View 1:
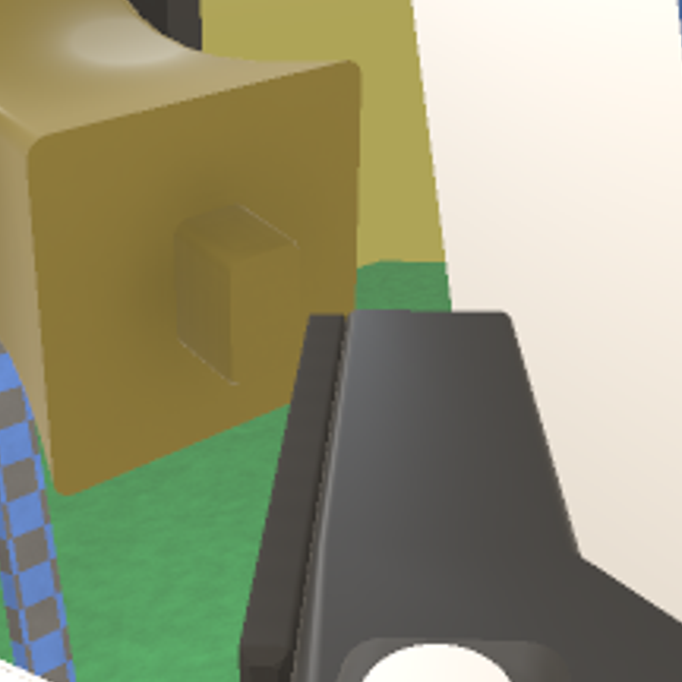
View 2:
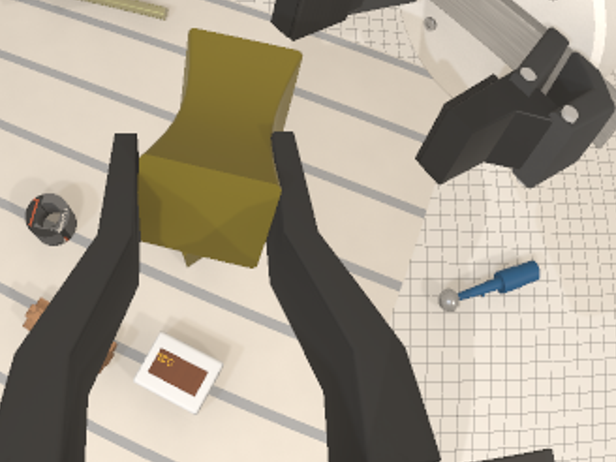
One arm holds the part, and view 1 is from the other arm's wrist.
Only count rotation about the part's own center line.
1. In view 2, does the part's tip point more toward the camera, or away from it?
Away
